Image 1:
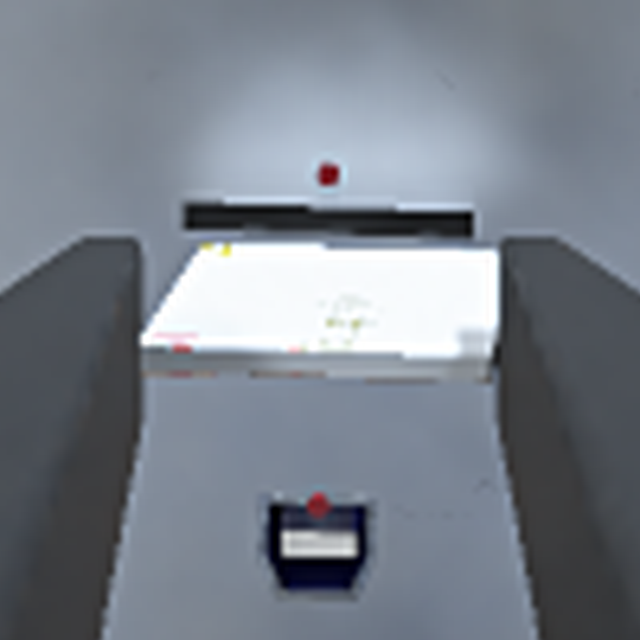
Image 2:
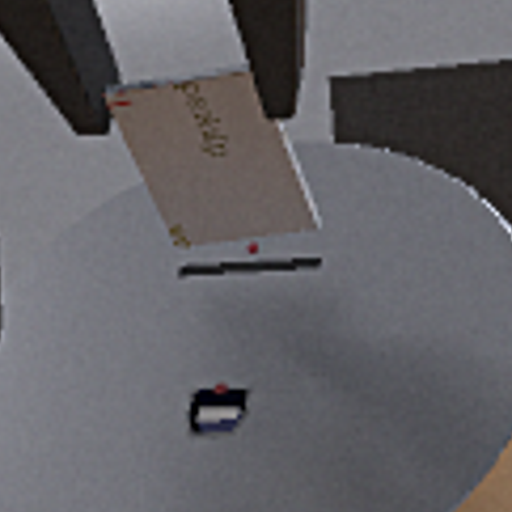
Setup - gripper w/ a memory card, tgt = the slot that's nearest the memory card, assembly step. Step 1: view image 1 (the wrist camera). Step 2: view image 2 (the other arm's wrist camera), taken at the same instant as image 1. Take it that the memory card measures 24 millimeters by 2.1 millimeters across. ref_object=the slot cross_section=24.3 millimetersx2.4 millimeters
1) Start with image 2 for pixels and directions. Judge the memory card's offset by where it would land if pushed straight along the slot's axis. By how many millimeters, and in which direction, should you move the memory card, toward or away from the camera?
1.9 mm away from the camera
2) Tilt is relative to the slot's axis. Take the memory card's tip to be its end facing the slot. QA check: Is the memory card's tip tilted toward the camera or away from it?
The tip is tilted 4° toward the camera.
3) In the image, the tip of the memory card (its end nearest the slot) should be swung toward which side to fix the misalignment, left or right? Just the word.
left
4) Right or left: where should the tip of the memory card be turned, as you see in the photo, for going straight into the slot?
left
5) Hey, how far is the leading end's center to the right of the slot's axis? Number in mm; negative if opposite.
1.7
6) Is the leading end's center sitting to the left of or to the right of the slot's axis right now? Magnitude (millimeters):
1.7 mm right
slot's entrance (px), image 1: [327, 221]
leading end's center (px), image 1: [352, 260]
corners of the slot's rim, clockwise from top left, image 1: [181, 201], [473, 212], [472, 240], [181, 229]
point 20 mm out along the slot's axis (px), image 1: [319, 287]
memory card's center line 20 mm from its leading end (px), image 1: [330, 320]
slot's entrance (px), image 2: [249, 267]
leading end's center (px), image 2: [248, 235]
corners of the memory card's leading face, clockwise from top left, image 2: [179, 240], [320, 221], [319, 230], [176, 249]
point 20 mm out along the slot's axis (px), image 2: [215, 180]
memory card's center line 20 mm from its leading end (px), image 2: [206, 140]
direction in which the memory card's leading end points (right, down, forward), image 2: [0.28, 0.73, 0.63]
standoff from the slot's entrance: 8.5 mm
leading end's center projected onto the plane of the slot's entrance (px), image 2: [261, 270]
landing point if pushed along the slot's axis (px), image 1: [354, 233]
